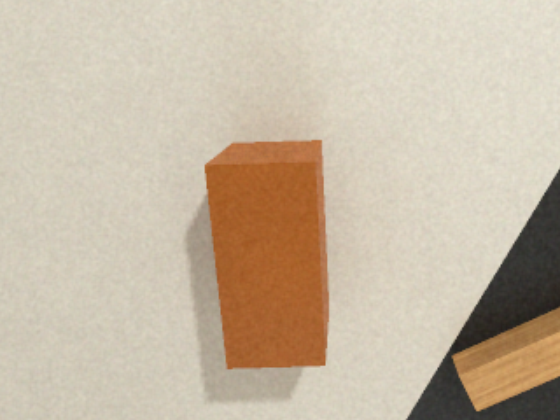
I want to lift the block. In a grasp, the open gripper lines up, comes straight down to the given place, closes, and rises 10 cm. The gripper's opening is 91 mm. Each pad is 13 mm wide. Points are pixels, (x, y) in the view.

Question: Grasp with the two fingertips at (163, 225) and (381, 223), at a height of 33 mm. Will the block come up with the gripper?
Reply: Yes.
